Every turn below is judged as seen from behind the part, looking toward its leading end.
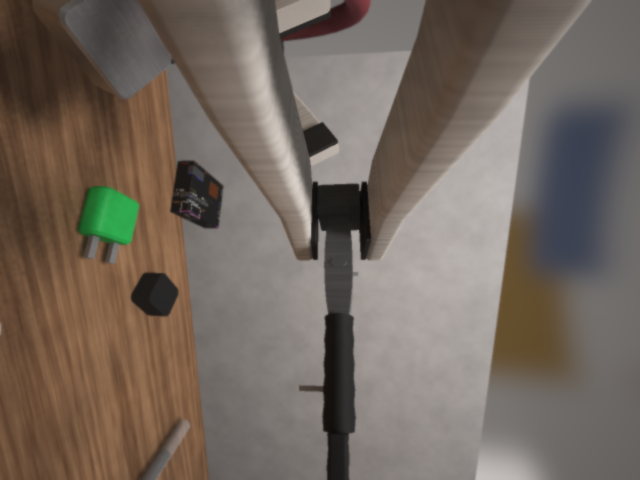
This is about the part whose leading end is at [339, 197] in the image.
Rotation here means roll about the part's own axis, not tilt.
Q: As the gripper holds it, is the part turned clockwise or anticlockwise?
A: Anticlockwise
